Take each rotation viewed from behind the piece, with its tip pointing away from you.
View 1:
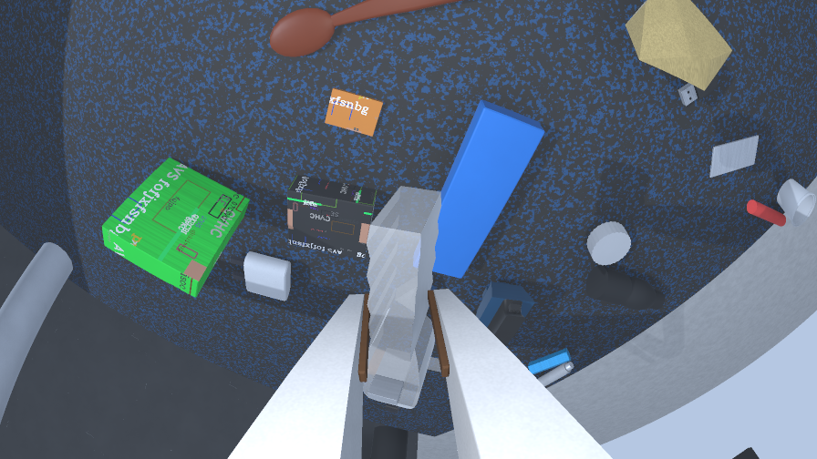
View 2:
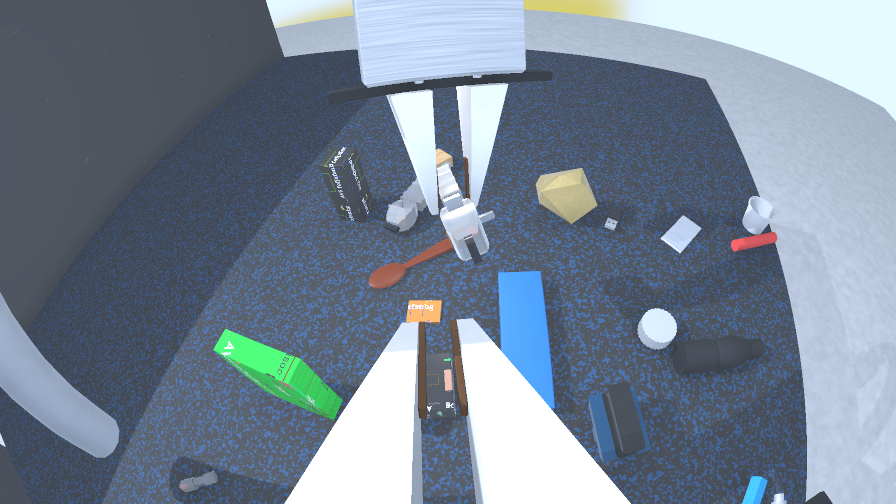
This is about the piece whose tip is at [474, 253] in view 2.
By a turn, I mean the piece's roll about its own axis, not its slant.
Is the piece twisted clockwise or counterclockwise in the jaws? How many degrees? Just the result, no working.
clockwise, 18.0°

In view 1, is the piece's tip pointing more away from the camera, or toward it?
away

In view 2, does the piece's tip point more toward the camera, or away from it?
toward
